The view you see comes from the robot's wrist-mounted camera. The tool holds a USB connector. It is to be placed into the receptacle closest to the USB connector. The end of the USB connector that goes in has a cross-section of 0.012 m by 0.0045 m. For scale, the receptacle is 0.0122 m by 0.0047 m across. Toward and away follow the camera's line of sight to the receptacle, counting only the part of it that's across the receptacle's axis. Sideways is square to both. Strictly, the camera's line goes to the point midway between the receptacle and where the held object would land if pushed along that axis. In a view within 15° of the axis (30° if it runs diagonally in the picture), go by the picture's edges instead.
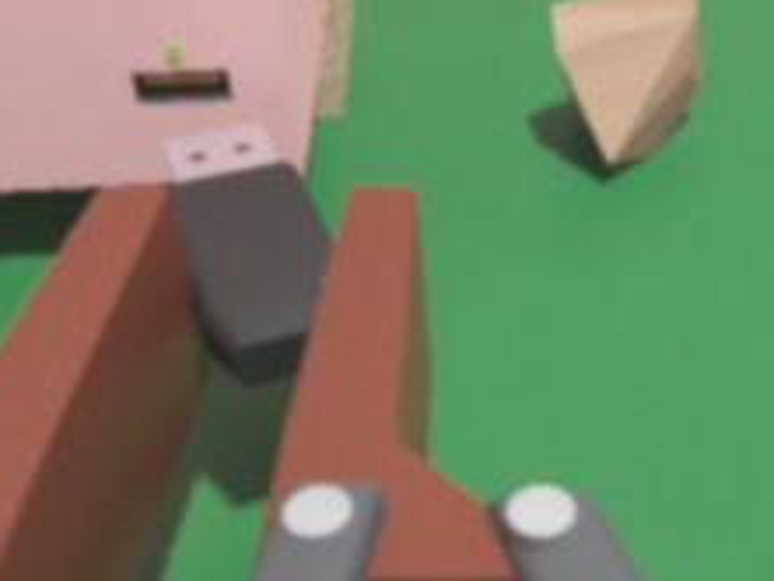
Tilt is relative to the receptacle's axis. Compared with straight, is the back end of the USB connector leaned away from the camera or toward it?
Toward the camera
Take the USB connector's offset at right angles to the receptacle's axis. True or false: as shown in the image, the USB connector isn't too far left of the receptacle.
True
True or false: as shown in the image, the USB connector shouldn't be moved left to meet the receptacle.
False
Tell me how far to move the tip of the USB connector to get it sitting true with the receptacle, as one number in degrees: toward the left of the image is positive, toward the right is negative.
-16°
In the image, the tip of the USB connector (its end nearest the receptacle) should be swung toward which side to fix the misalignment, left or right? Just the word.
right
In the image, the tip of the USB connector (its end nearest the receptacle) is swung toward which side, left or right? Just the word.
left
